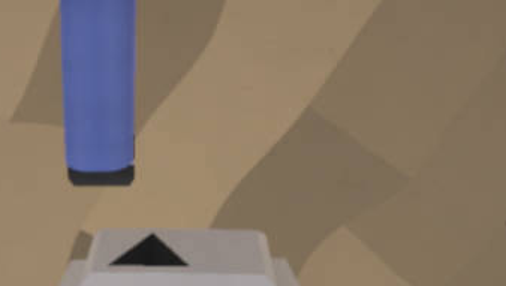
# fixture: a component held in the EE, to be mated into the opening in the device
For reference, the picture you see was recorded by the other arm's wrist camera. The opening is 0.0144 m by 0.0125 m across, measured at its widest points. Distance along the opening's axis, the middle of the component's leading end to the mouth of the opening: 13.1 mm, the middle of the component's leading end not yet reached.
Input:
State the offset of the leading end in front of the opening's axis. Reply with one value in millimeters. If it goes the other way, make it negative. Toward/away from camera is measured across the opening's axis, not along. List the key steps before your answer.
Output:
Leading end at (102, 179), opening at (149, 254)
Gap along the axis ≈ 13.1 mm
Pushed straight in, it lands at (107, 242)
Its miss has a component of 13.5 px away from the viewer
Scale that way ≈ 2.58 px/mm
Offset = 13.5 / 2.58 = 5.2 mm
Final answer: -5.2

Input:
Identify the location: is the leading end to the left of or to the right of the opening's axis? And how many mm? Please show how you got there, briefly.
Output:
Leading end at (102, 179), opening at (149, 254)
Gap along the axis ≈ 13.1 mm
Pushed straight in, it lands at (107, 242)
Its miss has a component of 42.1 px to the left
Scale that way ≈ 5.33 px/mm
Offset = 42.1 / 5.33 = 7.9 mm
Final answer: 7.9 mm left

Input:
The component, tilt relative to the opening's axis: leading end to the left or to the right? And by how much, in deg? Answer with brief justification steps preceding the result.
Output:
Leading end at (102, 179)
30 mm back along its center line: (100, 15)
If it were straight, that would be at (92, 15)
The difference has a component of 8.1 px to the right
At about 6.19 px/mm, that's 8.1 / 6.19 = 1.3 mm
Its tail end leans asin(1.3 / 30) = 2° that way, so its leading end points to the left
Final answer: 2° left

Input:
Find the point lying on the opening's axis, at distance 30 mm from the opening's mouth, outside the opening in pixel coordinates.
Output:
(145, 95)

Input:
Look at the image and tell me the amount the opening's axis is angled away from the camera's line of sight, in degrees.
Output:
60

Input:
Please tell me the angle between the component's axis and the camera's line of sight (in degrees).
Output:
67

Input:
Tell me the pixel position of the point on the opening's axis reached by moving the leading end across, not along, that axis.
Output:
(147, 188)
